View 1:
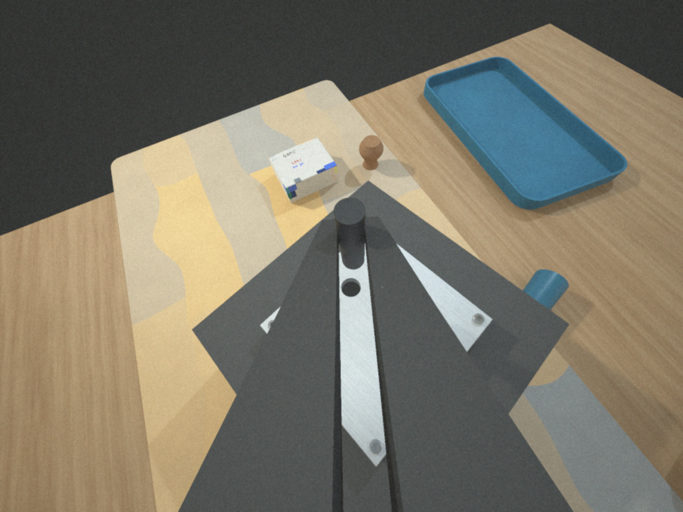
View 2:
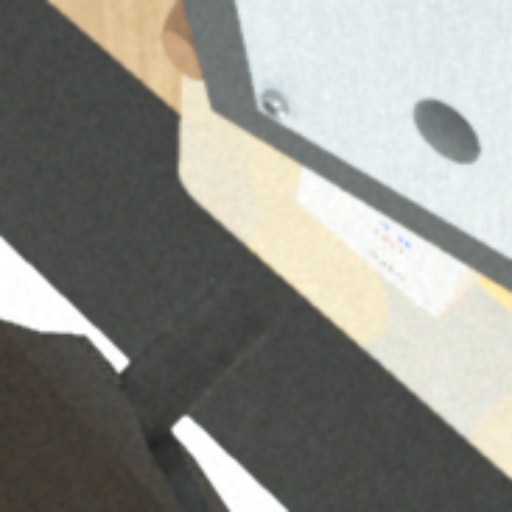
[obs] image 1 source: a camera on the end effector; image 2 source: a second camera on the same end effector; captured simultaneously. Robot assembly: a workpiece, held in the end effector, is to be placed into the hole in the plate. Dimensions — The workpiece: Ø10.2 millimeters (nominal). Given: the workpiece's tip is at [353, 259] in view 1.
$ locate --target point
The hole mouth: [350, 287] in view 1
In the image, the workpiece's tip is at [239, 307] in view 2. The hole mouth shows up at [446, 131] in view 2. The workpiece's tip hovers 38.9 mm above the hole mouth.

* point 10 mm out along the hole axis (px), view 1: [350, 281]
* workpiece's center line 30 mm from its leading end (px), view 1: [350, 225]
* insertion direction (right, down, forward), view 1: [0.07, 0.44, 0.89]
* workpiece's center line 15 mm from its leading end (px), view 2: [159, 385]
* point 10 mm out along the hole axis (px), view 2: [397, 178]
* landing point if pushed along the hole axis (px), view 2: [435, 119]
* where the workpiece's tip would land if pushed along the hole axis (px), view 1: [354, 287]

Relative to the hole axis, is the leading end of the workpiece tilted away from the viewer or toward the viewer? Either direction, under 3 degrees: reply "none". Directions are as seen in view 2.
none

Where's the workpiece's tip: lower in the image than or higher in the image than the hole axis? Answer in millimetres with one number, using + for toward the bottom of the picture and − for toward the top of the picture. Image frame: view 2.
-2.2

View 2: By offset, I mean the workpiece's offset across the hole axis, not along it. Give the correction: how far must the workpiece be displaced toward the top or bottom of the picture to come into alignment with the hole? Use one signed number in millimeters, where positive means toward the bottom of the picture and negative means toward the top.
+2.2 mm

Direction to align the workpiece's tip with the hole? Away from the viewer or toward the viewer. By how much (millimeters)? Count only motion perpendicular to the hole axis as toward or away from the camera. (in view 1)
0.0 mm

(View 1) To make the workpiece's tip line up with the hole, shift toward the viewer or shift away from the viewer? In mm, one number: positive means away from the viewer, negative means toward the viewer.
0.0
